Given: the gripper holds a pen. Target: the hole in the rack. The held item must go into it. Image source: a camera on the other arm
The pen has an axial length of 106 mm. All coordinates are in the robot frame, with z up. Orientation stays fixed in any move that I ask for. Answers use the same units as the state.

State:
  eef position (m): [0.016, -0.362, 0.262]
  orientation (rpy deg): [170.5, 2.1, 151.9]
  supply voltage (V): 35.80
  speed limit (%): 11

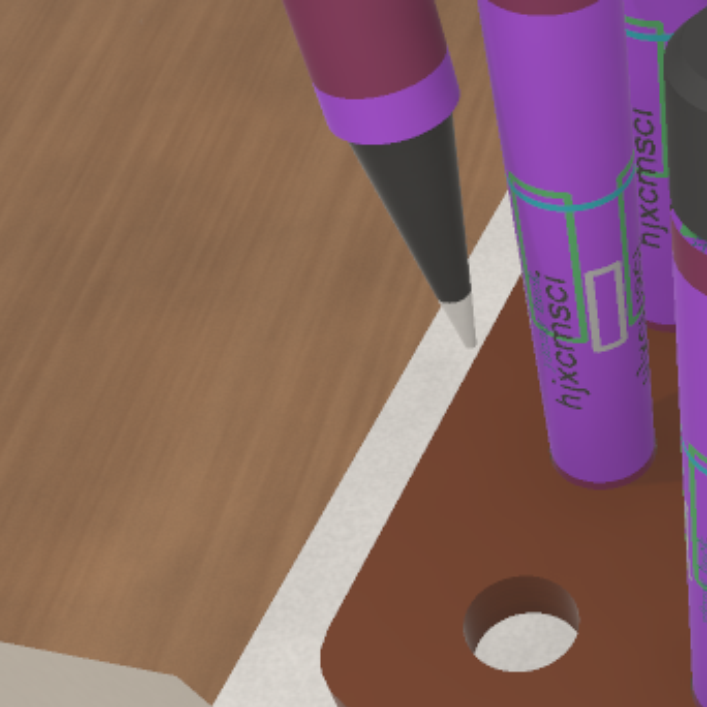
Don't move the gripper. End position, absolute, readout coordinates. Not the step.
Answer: [0.016, -0.362, 0.262]
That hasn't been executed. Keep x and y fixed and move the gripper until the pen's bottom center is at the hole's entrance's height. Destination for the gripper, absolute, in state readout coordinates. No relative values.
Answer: [0.016, -0.362, 0.245]
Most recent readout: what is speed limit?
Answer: 11%
